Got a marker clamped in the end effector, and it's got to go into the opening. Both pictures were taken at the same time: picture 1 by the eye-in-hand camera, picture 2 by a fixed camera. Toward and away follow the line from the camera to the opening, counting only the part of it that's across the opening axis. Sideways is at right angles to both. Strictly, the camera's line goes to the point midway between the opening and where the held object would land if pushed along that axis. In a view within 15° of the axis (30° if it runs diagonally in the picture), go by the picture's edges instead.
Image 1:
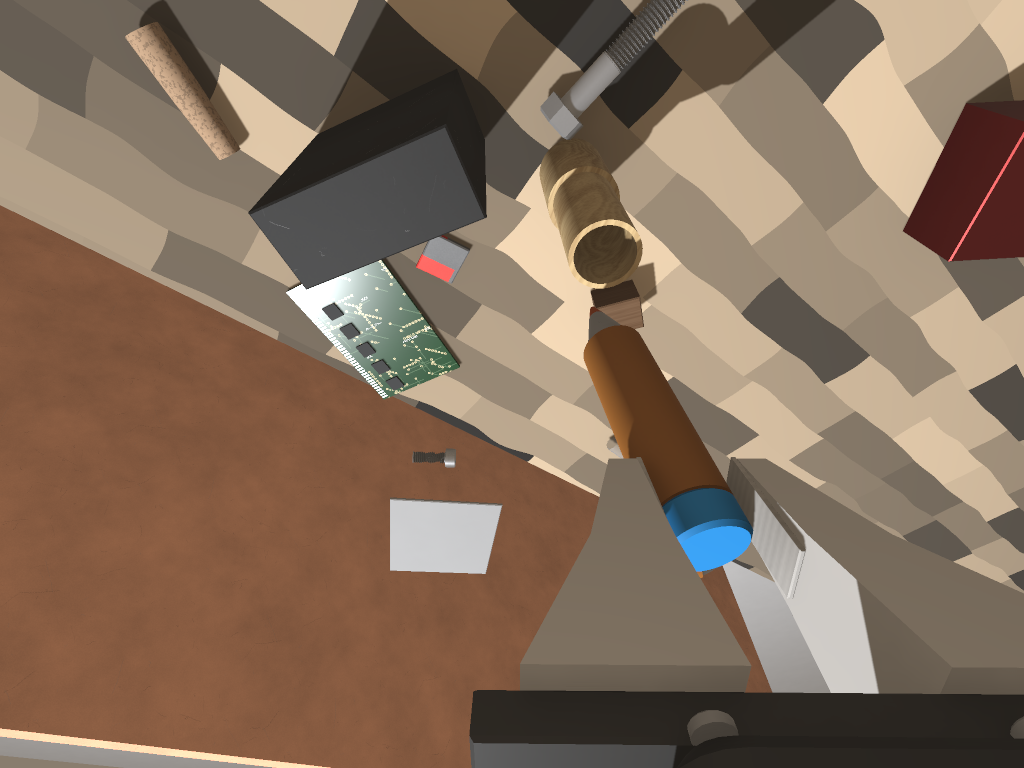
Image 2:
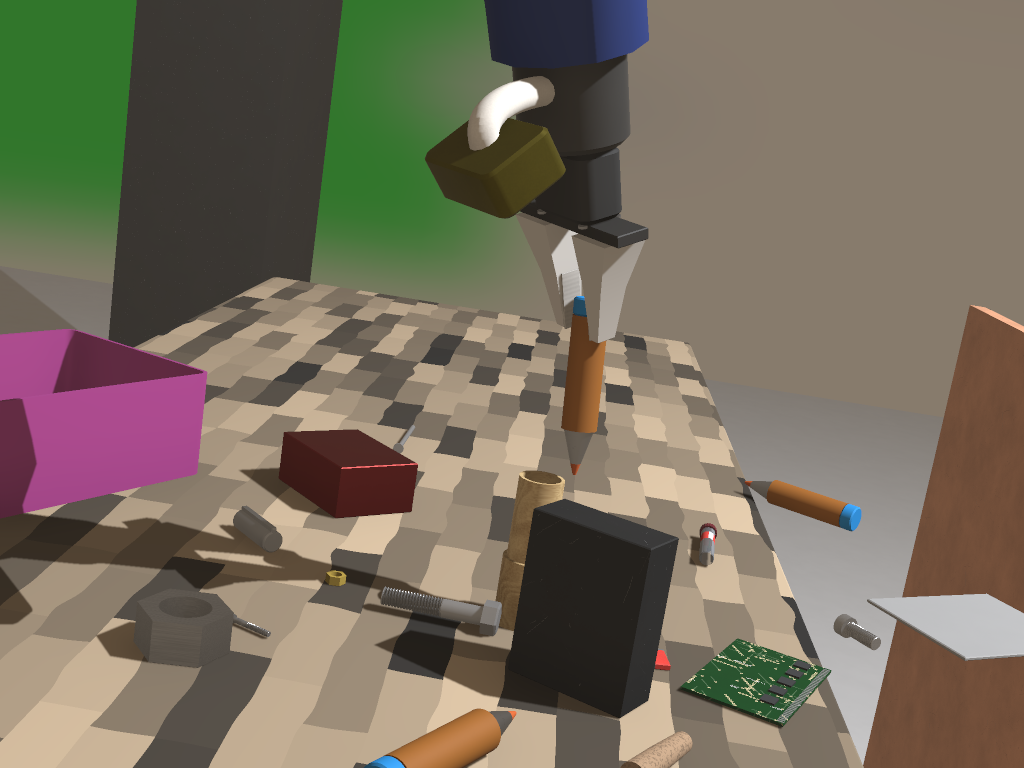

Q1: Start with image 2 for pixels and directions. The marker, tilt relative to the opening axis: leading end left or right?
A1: Right
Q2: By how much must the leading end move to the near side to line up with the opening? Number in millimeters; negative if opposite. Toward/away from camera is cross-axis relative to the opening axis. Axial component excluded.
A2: 10
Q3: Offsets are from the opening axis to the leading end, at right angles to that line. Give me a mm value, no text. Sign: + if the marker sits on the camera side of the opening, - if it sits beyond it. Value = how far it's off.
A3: -10
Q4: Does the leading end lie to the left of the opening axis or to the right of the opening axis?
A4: Right
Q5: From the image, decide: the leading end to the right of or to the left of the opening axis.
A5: Right
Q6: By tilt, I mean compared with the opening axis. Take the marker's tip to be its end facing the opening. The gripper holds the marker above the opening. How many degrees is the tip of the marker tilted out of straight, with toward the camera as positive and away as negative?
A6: +4°
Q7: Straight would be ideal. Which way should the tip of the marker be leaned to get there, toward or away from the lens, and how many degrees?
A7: Away from the lens, 4°
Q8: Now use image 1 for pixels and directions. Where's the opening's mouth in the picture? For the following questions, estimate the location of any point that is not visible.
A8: (605, 255)
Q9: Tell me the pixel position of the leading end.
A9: (592, 308)
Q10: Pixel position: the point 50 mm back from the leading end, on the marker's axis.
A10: (640, 406)
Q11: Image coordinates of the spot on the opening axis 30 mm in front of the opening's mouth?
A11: (625, 305)
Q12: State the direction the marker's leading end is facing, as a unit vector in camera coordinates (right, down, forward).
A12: [-0.14, -0.64, 0.75]
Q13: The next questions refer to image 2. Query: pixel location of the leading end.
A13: (574, 474)
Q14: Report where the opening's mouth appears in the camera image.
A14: (542, 477)
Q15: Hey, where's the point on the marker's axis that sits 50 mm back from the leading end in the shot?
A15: (583, 381)
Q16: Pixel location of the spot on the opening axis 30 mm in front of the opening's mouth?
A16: (551, 422)
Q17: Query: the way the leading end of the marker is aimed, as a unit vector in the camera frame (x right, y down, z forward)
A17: [-0.09, 0.98, 0.15]
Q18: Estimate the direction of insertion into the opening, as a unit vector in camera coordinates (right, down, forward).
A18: [-0.15, 0.96, 0.22]
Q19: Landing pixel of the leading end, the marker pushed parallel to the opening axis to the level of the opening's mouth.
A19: (573, 477)
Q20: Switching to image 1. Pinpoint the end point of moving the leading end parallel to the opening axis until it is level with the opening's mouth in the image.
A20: (591, 306)
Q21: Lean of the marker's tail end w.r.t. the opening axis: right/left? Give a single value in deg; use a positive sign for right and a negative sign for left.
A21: 5
